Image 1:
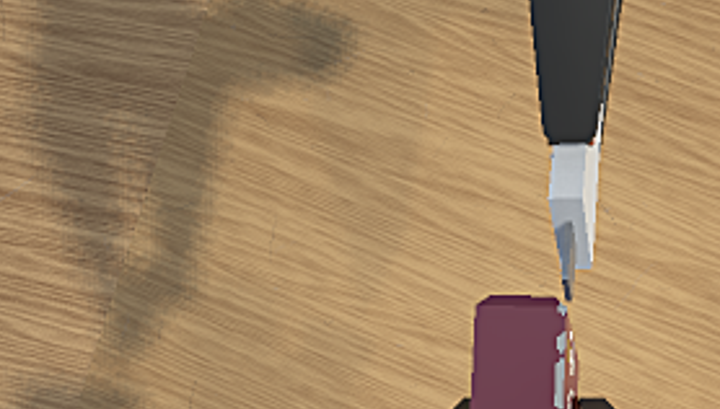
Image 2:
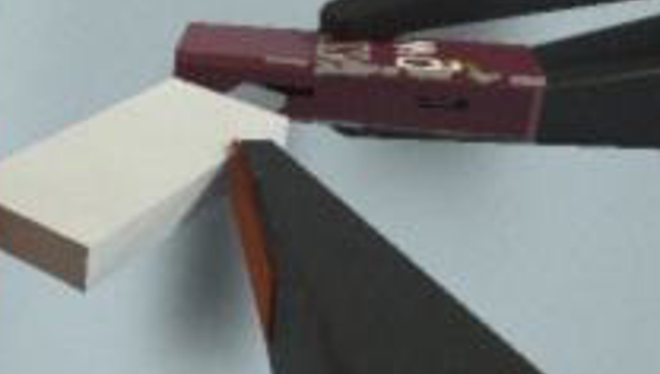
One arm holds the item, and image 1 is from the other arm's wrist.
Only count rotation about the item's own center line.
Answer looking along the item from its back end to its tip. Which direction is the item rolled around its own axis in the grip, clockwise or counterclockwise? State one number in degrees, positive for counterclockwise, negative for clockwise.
-6
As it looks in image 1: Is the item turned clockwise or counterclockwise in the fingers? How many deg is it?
counterclockwise, 6°
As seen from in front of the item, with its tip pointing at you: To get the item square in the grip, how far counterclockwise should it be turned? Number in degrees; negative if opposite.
-6
